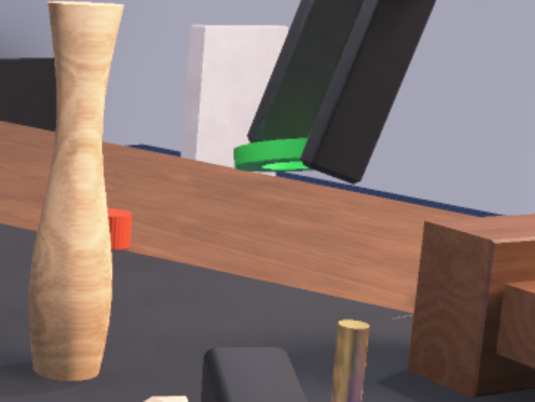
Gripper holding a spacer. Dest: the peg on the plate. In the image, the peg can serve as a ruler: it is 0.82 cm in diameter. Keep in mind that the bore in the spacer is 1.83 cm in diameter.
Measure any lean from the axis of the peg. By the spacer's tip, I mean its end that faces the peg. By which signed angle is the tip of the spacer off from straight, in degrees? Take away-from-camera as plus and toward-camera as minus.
-14°

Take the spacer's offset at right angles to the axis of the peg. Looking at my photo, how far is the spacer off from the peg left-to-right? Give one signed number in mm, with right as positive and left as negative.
-18.6 mm

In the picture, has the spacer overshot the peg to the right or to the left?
It has overshot to the left.

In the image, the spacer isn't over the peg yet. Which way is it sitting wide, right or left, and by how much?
Left, 18.6 mm

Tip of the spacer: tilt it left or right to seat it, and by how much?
Left by 8°
